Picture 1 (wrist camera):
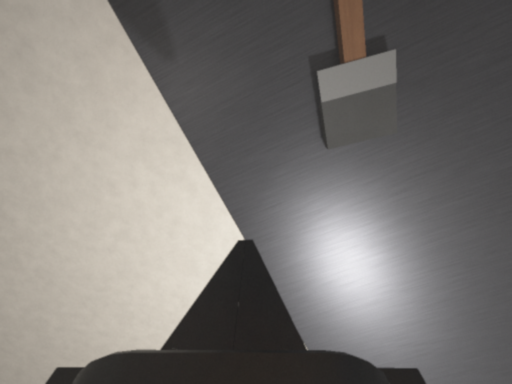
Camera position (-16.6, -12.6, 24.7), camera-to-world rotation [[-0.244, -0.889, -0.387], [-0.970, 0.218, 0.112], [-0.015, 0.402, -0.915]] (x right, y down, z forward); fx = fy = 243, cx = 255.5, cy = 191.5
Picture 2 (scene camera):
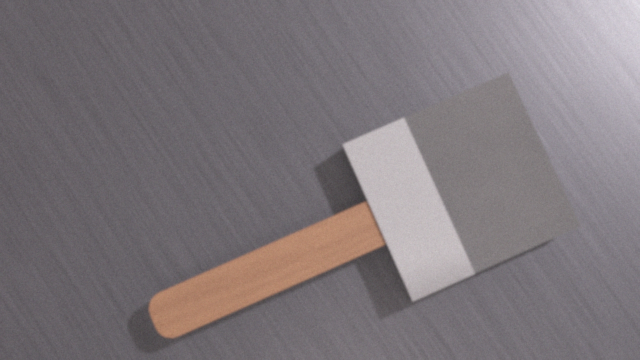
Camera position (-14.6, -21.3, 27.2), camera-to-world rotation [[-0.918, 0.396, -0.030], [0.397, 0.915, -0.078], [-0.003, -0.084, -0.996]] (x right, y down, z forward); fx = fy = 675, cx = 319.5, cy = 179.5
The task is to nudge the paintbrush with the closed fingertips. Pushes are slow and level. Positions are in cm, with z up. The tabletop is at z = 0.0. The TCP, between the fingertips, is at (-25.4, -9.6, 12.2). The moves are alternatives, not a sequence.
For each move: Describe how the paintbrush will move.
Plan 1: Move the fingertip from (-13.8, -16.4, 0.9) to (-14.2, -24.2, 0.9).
It slides, and turns clockwise by about 35° (seen from above).
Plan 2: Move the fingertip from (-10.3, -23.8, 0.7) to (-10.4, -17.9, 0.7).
It slides, and turns counterclockwise by about 25° (seen from above).
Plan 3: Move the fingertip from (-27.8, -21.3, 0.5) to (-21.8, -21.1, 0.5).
It slides along with almost no turn.
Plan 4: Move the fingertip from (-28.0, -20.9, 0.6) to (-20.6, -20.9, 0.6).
It slides along with almost no turn.
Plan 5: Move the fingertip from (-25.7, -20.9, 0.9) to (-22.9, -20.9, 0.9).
It slides along with almost no turn.
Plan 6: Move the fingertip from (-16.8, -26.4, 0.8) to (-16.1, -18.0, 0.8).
It slides, and turns counterclockwise by about 35° (seen from above).
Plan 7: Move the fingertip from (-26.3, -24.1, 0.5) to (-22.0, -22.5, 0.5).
It slides along with almost no turn.
